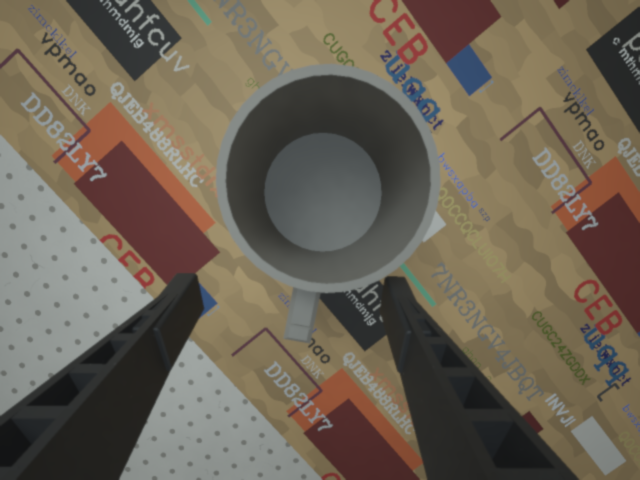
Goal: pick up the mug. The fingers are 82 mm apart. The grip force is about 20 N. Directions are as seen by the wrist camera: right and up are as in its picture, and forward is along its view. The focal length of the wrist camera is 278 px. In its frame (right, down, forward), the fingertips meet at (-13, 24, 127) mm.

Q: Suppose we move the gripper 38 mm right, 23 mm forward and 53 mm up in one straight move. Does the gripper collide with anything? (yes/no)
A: yes

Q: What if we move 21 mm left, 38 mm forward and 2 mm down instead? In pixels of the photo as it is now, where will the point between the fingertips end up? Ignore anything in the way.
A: (262, 284)

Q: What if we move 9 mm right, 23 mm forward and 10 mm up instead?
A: (313, 267)

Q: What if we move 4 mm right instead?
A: (301, 292)

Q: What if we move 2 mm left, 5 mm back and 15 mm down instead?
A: (286, 330)
